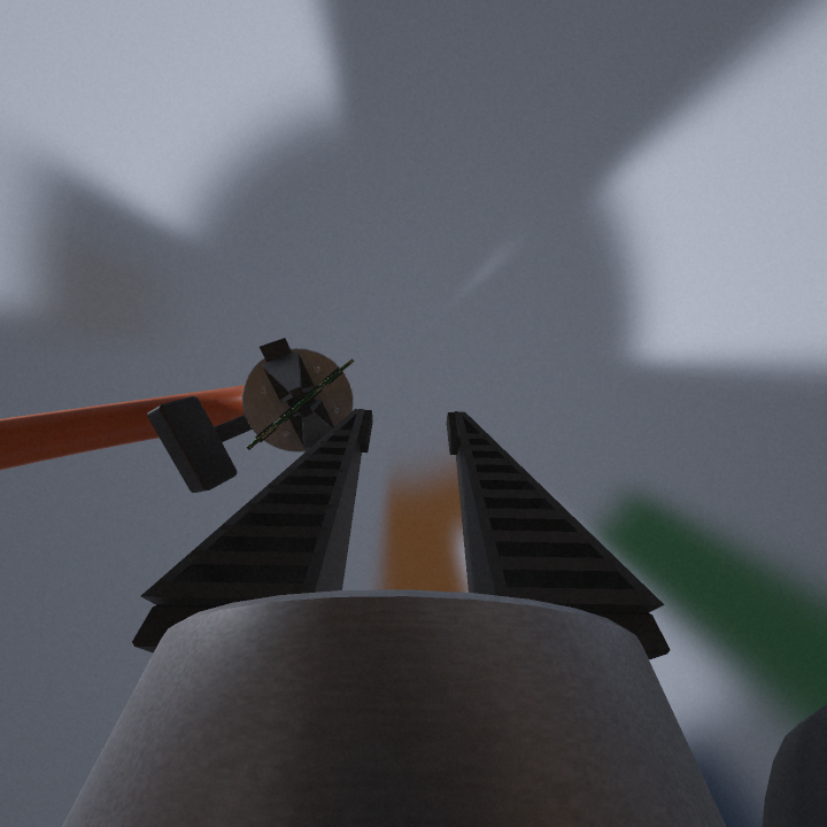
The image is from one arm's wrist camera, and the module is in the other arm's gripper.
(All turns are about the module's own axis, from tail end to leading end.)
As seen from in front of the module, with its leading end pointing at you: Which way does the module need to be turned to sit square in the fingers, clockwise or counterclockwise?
clockwise
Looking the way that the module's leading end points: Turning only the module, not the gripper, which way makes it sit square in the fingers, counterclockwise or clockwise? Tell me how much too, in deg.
counterclockwise, 17 degrees
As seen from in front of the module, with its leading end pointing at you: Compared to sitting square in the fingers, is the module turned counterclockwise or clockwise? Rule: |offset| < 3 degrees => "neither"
counterclockwise
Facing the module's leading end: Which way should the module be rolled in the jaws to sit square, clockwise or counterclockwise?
clockwise
